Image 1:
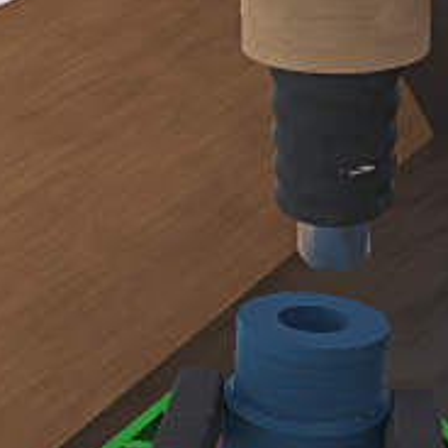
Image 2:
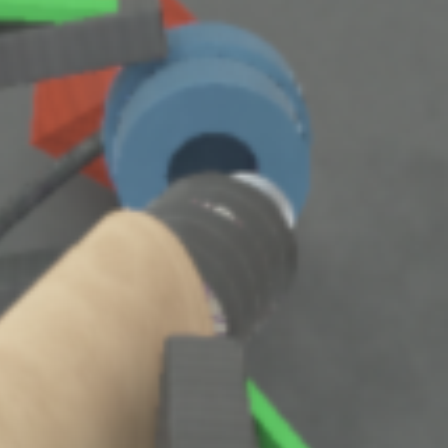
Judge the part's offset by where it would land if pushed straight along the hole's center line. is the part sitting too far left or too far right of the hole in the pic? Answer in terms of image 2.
too far right

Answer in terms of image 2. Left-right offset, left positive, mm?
-3.1 mm

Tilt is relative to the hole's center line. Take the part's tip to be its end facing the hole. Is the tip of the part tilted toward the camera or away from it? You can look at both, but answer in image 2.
away

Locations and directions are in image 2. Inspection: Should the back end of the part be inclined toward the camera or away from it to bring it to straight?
The back end should be inclined 5.1° away from the camera.

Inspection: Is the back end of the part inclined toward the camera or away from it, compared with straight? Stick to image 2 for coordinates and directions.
The back end is inclined 5.1° toward the camera.

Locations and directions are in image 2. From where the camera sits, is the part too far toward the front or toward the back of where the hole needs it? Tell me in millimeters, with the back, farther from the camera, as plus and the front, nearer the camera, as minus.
+2.2 mm

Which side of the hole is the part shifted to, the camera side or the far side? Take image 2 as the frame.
The far side, 2.2 mm.

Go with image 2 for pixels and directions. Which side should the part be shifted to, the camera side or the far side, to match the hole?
The camera side, 2.2 mm.

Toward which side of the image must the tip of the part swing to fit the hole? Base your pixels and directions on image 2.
Left
